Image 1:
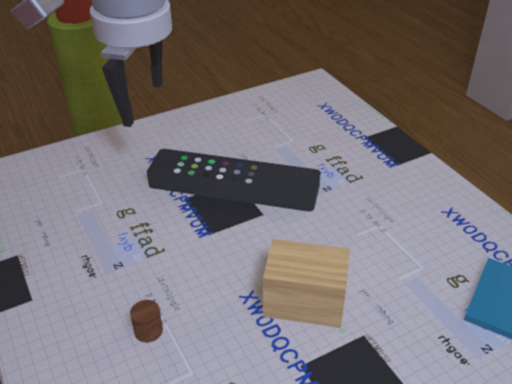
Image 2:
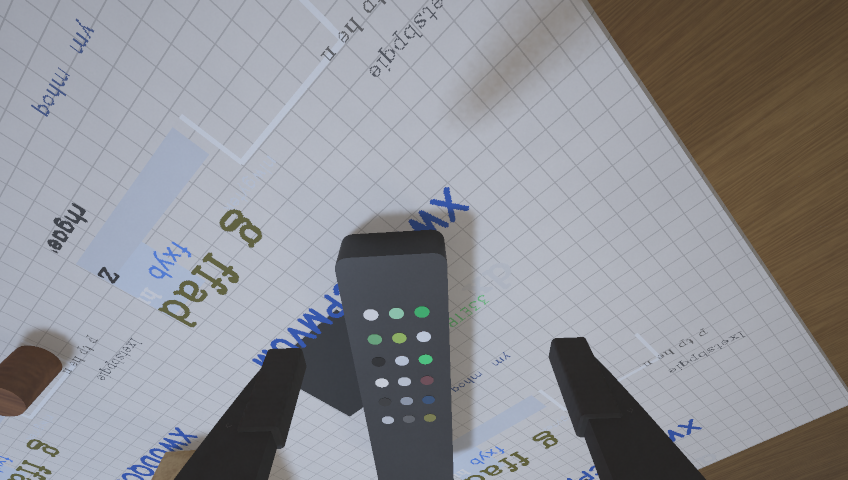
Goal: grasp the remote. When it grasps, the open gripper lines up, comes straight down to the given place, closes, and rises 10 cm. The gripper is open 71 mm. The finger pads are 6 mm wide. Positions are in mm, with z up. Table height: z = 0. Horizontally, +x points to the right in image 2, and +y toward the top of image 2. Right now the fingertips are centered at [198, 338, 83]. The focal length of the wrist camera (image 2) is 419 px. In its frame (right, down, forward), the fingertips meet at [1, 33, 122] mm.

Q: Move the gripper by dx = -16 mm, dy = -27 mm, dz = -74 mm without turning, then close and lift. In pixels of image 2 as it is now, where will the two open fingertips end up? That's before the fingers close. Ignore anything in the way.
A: [312, 277] and [462, 271]

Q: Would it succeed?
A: Yes.

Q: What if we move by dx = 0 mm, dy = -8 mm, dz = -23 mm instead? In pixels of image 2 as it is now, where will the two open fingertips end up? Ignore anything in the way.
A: [323, 321] and [527, 313]

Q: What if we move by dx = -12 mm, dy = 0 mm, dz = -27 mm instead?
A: [285, 298] and [492, 290]
